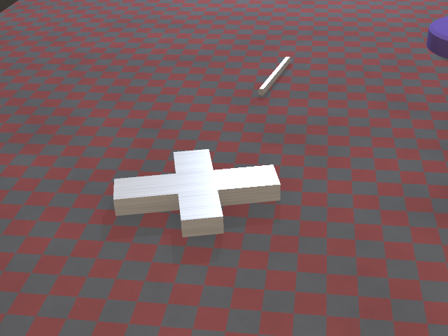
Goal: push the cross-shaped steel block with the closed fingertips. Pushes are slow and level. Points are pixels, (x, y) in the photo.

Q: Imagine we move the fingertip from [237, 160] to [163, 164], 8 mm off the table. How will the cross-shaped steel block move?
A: It slides, and turns counterclockwise by about 45° (seen from above).
